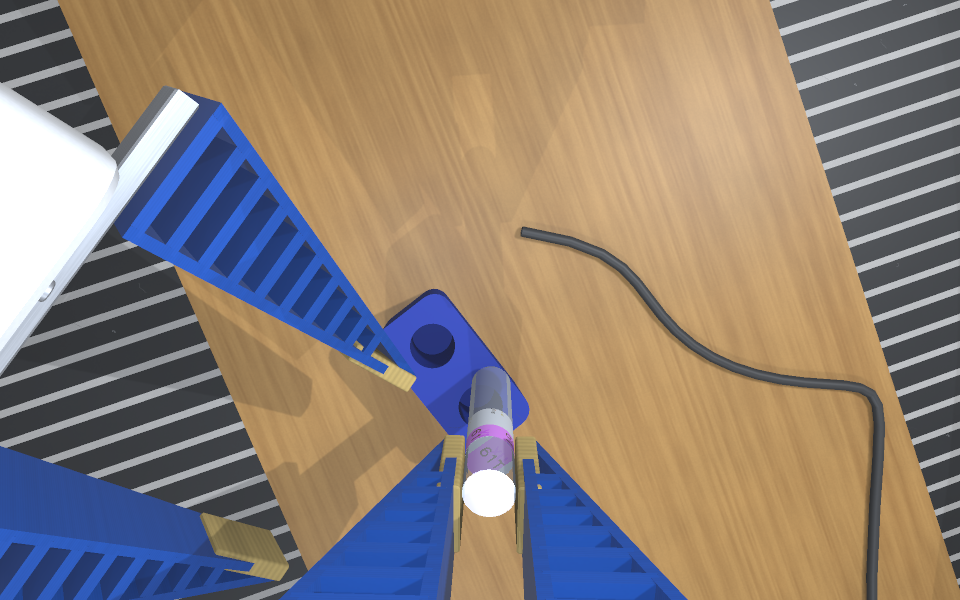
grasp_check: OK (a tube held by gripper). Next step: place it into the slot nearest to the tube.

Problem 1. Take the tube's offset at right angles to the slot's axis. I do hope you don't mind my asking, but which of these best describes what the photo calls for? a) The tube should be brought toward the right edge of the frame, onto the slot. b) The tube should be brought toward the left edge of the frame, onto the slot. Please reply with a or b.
b
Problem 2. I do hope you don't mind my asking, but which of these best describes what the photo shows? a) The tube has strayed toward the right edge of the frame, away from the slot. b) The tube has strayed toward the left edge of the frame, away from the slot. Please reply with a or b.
a
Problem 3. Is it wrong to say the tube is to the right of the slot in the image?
No
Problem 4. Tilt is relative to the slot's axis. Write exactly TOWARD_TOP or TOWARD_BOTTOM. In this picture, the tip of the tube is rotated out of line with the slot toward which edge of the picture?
TOWARD_TOP
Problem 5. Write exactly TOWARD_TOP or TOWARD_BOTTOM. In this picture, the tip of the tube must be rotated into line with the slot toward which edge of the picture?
TOWARD_BOTTOM
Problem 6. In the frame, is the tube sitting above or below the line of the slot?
Above
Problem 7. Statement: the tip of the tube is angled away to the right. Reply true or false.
true
